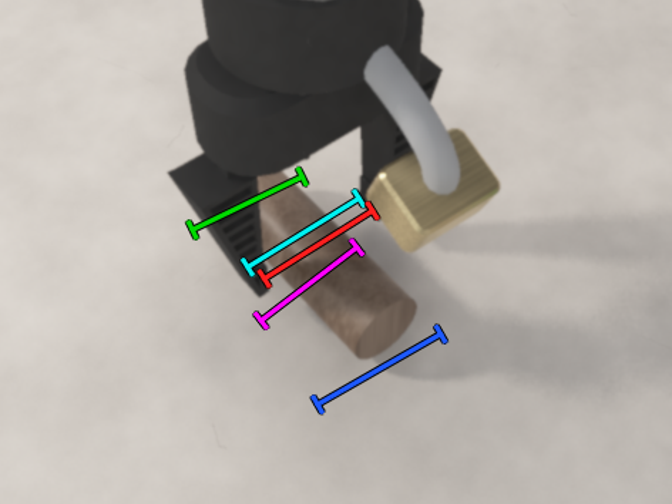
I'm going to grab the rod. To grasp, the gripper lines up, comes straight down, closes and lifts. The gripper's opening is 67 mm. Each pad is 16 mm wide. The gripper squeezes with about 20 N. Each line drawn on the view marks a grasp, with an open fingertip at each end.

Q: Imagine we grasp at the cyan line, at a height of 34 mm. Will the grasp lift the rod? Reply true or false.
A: false
